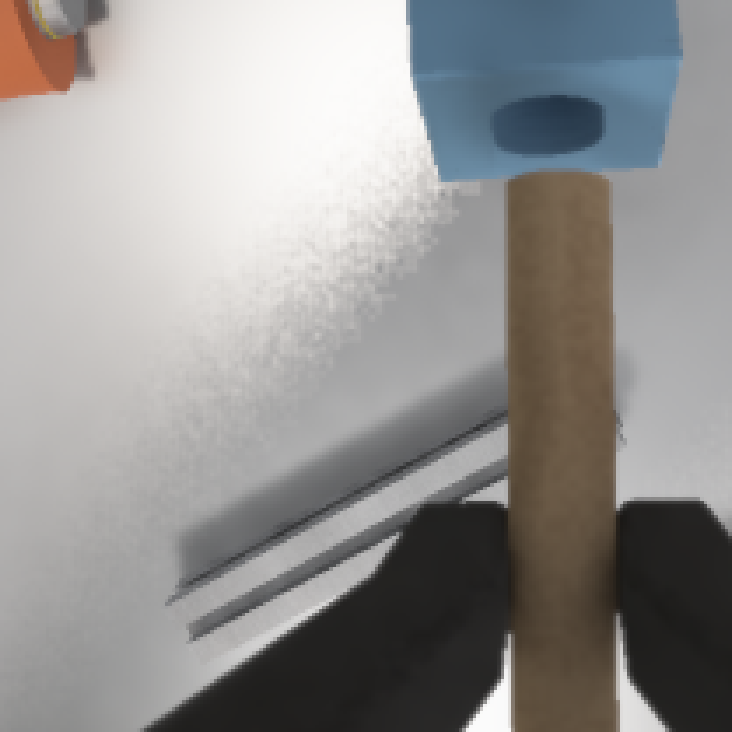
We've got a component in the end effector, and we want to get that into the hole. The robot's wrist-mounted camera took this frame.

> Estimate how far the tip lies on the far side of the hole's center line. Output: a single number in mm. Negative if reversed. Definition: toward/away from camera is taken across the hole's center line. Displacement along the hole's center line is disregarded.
-4.7

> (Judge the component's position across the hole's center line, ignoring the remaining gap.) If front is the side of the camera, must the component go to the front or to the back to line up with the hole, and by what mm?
To the back, 4.7 mm.

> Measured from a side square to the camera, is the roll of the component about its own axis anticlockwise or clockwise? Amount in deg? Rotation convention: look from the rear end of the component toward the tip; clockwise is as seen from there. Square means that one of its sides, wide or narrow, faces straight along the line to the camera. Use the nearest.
Anticlockwise, 2°

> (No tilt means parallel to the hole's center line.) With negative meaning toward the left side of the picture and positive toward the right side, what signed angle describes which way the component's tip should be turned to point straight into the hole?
-3°

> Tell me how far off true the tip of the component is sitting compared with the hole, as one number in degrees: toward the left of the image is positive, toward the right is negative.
-3°

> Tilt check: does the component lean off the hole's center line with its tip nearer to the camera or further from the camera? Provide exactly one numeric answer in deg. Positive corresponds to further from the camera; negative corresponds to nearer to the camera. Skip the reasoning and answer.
0

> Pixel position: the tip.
(559, 195)

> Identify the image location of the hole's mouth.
(548, 127)

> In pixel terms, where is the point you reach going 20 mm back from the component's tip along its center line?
(562, 415)

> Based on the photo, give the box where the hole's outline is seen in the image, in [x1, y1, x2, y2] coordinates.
[491, 95, 605, 155]

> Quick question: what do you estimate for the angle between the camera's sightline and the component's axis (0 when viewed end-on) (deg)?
73°

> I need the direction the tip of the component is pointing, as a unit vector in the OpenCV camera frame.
[-0.01, -1.00, 0.02]

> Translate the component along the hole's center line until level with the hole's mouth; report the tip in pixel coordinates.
(553, 109)
